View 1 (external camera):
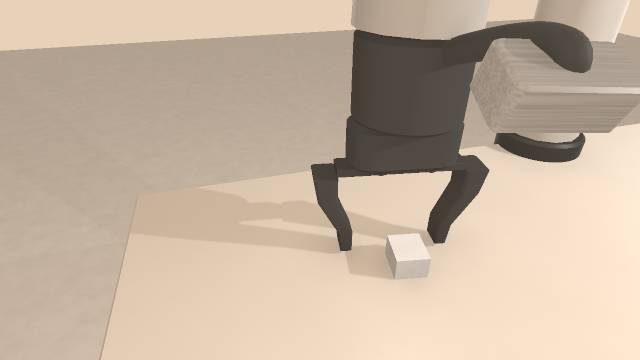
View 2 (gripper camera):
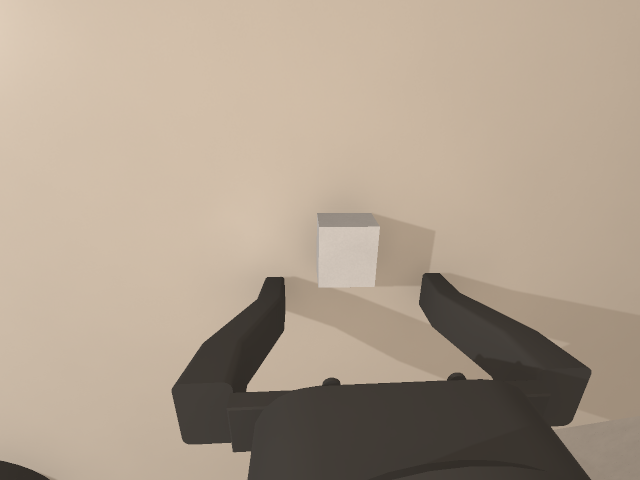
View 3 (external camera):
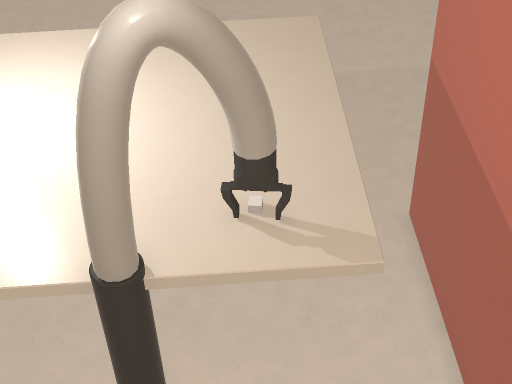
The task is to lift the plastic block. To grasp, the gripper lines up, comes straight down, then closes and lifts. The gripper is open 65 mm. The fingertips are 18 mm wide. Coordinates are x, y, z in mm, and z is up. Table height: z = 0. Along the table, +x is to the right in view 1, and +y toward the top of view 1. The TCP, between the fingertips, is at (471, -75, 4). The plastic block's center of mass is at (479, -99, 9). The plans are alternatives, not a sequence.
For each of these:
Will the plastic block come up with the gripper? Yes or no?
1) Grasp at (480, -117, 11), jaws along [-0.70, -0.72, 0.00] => No
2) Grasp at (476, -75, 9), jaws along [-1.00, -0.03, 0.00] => No
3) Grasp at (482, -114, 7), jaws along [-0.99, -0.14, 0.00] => Yes
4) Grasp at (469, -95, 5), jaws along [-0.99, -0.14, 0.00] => Yes
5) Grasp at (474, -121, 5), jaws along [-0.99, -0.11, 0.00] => No
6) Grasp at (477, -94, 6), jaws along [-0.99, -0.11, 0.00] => Yes
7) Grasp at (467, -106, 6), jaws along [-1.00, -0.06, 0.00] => Yes
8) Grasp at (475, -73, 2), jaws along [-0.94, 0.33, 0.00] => No
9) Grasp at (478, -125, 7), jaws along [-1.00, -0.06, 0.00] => No
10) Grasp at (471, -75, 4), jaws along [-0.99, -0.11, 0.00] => No
